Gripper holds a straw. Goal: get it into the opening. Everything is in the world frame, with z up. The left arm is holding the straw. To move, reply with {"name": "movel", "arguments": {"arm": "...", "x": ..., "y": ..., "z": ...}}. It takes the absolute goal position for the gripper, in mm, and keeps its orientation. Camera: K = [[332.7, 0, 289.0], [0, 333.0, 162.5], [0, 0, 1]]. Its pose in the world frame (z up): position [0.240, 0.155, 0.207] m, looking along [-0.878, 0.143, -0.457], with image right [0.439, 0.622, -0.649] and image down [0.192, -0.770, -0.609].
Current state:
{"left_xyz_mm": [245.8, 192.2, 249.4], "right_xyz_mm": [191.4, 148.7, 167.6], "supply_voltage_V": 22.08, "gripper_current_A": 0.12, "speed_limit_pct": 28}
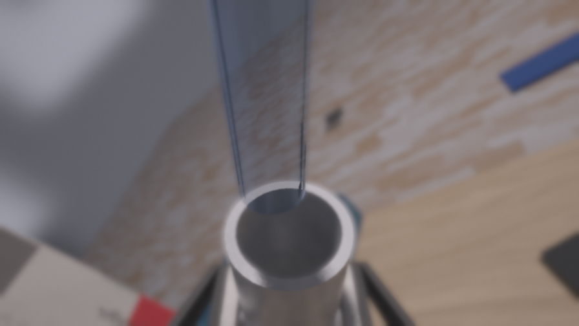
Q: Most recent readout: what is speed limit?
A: 28%
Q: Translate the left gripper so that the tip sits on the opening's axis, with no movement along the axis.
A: {"name": "movel", "arguments": {"arm": "left", "x": 245.8, "y": 193.9, "z": 248.4}}
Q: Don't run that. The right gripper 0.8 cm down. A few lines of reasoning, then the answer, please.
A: Now at [191.4, 148.7, 167.6]
Move by [0.0, 0.0, -8.0]
x: 191.4 + 0.0 = 191.4
y: 148.7 + 0.0 = 148.7
z: 167.6 - 8.0 = 159.6
Answer: {"name": "movel", "arguments": {"arm": "right", "x": 191.4, "y": 148.7, "z": 159.6}}
